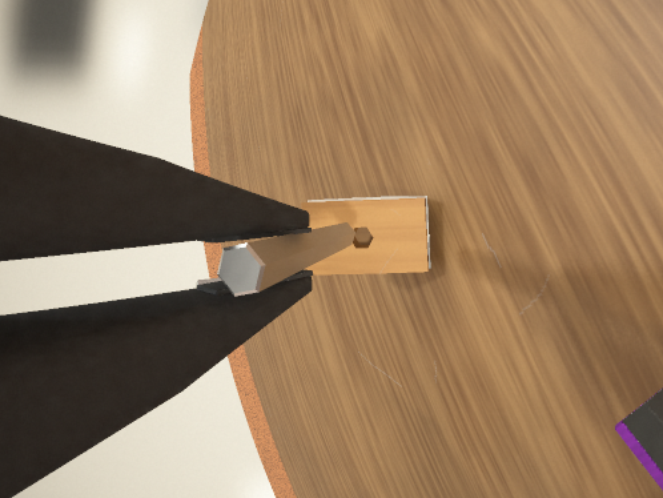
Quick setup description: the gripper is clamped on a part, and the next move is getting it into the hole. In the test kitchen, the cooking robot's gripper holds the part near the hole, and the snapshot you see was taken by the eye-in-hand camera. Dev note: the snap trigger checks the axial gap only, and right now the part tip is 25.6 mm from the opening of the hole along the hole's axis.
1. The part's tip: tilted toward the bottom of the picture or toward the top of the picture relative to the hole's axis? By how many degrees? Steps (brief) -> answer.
Tip at [343, 234]
50 mm back along its center line: [294, 251]
If it were straight, that would be at [290, 260]
The difference has a component of 9.3 px toward the top of the picture
At about 5.23 px/mm, that's 9.3 / 5.23 = 1.8 mm
Its back end leans asin(1.8 / 50) = 2° that way, so its tip points toward the bottom of the picture
Final answer: down, 2°
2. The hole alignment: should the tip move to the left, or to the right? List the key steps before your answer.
Tip at [343, 234], hole at [361, 237]
Gap along the axis ≈ 25.6 mm
Pushed straight in, it lands at [358, 227]
Its miss has a component of 2.7 px to the left
Scale that way ≈ 2.78 px/mm
Offset = 2.7 / 2.78 = 1.0 mm
Final answer: right
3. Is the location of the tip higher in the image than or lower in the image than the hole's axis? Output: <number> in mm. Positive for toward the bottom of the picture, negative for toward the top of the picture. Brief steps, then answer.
Tip at [343, 234], hole at [361, 237]
Gap along the axis ≈ 25.6 mm
Pushed straight in, it lands at [358, 227]
Its miss has a component of 10.5 px toward the top of the picture
Scale that way ≈ 2.86 px/mm
Offset = 10.5 / 2.86 = 3.7 mm
Final answer: -3.7
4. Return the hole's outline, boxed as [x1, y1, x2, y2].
[350, 227, 372, 248]
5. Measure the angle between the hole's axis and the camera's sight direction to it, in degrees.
12°
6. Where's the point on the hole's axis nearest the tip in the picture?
[346, 247]
